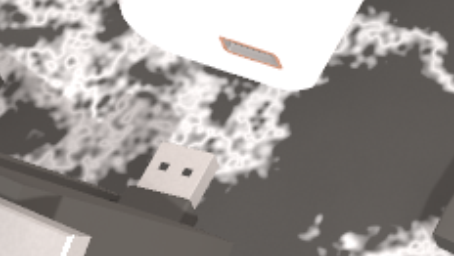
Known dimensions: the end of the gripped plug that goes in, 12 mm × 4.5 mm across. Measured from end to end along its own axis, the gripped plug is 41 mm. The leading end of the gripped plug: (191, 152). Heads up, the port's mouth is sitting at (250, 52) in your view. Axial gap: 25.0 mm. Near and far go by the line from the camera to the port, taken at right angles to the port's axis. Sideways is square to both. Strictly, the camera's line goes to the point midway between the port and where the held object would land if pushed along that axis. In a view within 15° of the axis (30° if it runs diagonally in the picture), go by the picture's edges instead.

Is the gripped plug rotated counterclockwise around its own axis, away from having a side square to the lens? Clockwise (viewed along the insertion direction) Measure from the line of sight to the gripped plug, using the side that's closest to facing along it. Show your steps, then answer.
Across its leading end, its midline runs from (165, 146) to (217, 159)
Square to the camera, that would run from (164, 139) to (217, 166)
So it's rolled about 29° counterclockwise
Final answer: yes
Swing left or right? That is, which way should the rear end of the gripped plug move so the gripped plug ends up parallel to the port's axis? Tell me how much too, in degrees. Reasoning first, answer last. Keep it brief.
Leading end at (191, 152)
10 mm back along its center line: (168, 192)
If it were straight, that would be at (166, 194)
The difference has a component of 1.1 px right
At about 5.02 px/mm, that's 1.1 / 5.02 = 0.2 mm
Its rear end leans asin(0.2 / 10) = 1° that way, so its leading end points left
Final answer: left, 1°
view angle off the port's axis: 69°
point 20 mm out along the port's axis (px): (203, 132)
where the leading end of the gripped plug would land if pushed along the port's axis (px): (251, 53)
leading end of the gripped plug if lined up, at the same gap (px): (190, 152)
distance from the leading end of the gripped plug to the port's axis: 0.1 mm
